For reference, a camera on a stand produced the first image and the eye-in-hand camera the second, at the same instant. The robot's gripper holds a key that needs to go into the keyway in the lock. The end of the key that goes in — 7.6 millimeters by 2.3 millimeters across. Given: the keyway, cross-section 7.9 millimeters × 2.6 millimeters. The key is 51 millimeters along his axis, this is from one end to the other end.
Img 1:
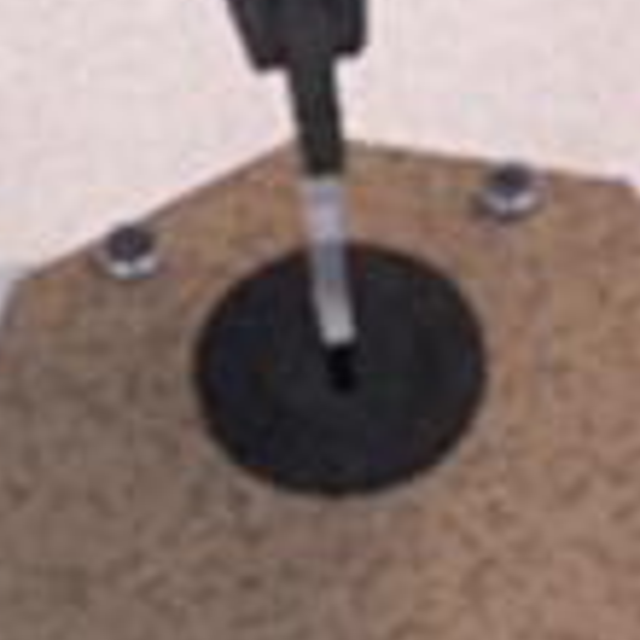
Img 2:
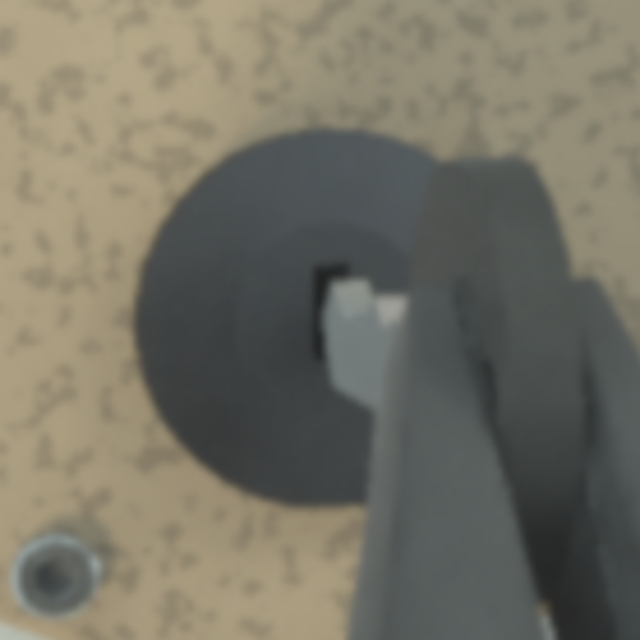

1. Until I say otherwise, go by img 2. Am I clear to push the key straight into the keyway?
Yes. It's lined up and straight, so slide it straight in.
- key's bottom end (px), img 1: (335, 331)
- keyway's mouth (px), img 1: (338, 358)
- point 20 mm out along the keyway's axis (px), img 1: (319, 223)
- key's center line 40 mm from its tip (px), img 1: (303, 37)
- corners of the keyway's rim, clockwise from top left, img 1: (318, 326), (346, 322), (359, 391), (331, 396)
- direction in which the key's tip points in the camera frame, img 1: [-0.01, 0.58, 0.81]
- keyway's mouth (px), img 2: (331, 320)
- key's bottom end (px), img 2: (342, 325)
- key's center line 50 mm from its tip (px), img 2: (539, 406)
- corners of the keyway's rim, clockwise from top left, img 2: (312, 264), (350, 262), (350, 375), (313, 377)
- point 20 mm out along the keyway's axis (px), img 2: (395, 343)
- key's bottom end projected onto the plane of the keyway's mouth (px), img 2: (331, 321)
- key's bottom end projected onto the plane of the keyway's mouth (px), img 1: (339, 358)
